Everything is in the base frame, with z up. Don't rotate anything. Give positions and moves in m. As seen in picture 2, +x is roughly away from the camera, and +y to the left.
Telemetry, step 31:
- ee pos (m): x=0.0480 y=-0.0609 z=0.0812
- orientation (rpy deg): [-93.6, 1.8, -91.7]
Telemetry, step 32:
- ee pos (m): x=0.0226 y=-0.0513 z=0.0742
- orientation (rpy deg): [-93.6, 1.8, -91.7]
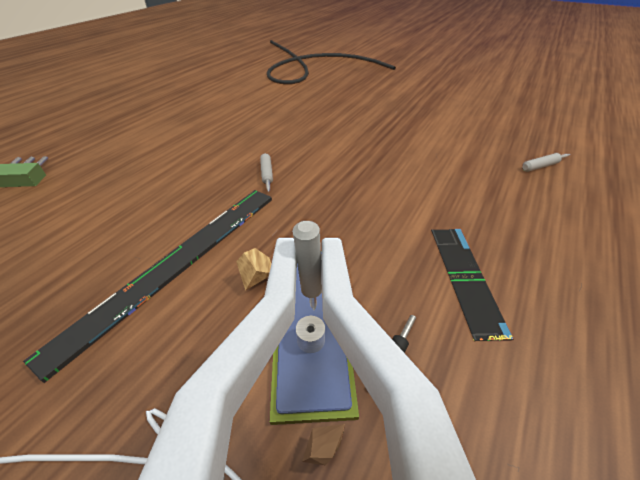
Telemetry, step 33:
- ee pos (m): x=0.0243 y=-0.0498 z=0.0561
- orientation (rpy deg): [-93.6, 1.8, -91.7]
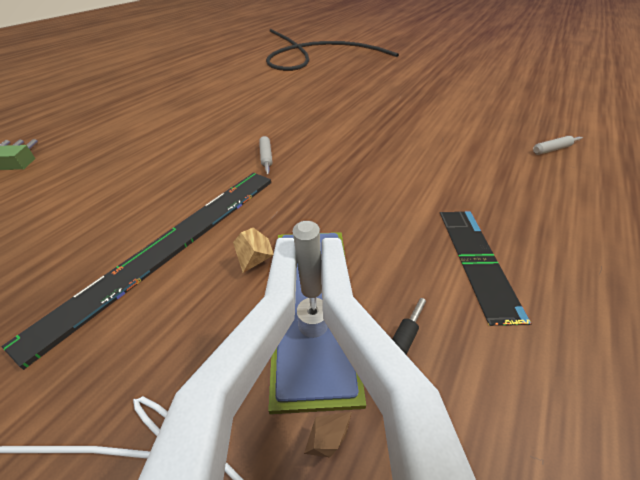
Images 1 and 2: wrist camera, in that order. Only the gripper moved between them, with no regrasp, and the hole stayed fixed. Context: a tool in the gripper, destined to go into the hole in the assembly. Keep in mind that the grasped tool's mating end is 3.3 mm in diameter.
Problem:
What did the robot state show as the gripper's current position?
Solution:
x=0.0243 y=-0.0498 z=0.0561

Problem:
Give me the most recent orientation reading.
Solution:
[-93.6, 1.8, -91.7]

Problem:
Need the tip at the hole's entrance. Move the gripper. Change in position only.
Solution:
x=0.0000 y=0.0006 z=-0.0002

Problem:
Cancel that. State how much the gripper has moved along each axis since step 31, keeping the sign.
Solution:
x=-0.0237 y=0.0111 z=-0.0251
